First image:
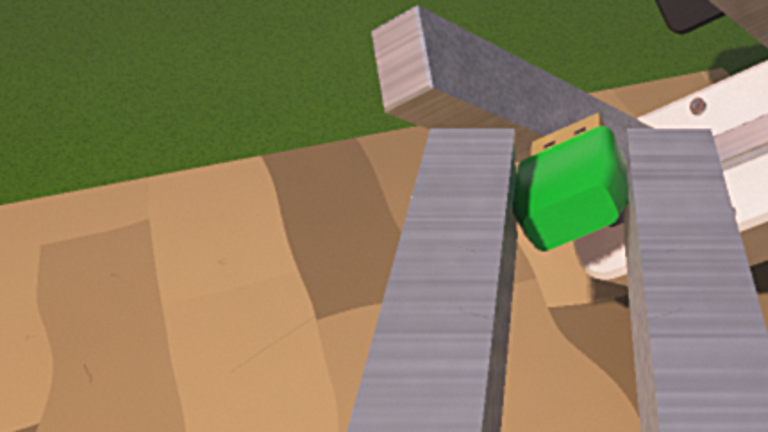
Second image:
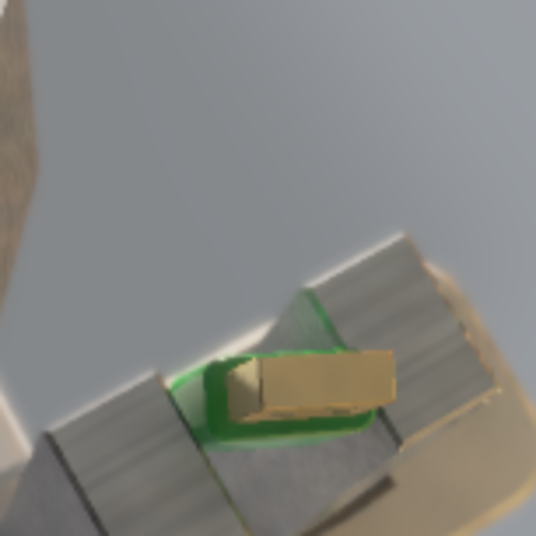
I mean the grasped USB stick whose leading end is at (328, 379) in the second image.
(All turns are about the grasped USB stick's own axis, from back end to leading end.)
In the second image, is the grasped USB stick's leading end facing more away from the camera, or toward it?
Toward
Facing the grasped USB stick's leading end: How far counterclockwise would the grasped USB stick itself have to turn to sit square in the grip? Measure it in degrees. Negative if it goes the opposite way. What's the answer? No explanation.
+25
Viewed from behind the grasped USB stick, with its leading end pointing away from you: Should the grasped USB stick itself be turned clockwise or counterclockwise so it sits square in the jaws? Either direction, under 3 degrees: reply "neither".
Clockwise
